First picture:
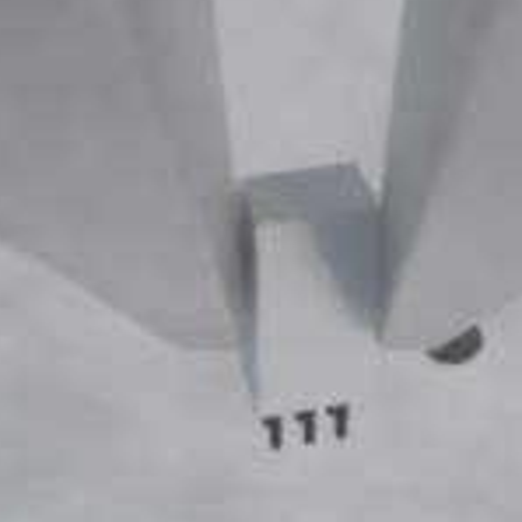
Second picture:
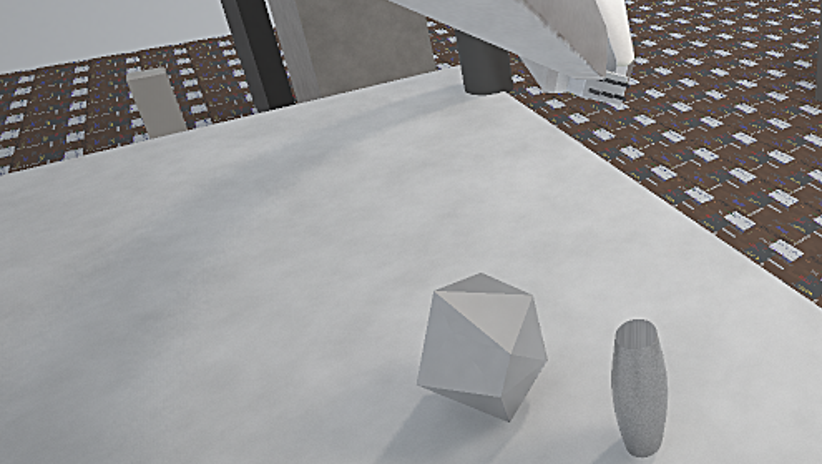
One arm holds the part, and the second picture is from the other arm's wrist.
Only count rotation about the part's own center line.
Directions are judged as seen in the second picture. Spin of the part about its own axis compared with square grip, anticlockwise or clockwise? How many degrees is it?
15.2° clockwise

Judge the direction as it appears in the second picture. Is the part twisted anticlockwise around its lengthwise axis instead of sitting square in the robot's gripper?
No

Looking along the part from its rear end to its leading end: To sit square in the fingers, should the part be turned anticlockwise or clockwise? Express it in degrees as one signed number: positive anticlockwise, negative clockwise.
-15.2

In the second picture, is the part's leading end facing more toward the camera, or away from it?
Toward
